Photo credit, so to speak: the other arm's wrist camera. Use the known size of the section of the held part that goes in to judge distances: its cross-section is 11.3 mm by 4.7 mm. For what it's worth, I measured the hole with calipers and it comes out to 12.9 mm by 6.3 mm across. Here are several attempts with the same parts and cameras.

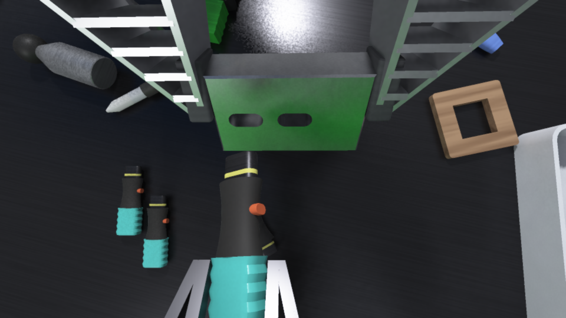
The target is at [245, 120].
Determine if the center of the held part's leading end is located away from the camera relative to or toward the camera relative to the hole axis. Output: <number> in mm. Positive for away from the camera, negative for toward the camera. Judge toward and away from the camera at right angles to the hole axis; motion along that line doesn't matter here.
-3.4
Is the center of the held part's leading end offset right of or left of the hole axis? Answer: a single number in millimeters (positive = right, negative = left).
0.5
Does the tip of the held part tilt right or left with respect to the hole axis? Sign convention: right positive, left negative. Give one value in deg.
-8
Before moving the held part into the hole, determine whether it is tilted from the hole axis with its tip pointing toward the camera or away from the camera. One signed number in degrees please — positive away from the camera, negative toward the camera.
-20

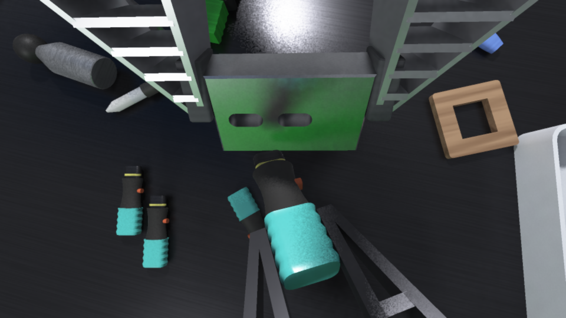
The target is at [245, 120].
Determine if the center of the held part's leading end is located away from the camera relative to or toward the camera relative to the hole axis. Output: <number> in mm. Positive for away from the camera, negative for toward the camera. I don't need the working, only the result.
7.8
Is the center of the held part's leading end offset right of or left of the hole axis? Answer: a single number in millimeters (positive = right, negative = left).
9.6
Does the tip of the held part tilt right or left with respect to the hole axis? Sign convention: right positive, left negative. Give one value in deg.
-15
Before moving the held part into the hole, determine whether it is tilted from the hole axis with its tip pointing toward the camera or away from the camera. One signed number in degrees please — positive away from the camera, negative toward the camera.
11
